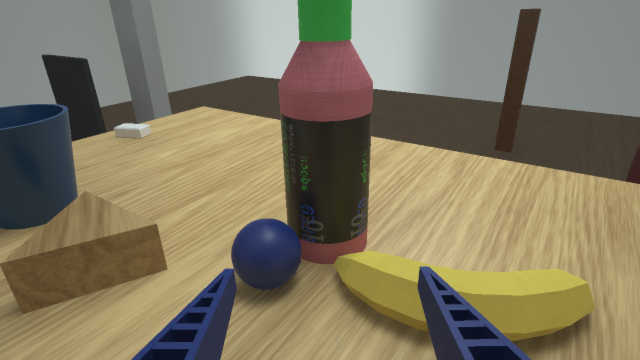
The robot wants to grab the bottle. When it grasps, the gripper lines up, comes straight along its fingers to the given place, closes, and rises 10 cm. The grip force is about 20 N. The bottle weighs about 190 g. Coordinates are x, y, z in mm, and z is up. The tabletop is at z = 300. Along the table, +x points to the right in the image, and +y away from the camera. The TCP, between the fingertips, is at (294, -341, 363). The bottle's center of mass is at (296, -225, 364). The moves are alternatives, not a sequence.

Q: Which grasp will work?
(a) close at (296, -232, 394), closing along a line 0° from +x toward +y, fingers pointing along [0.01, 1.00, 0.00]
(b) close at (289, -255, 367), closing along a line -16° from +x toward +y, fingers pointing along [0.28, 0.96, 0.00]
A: (a)
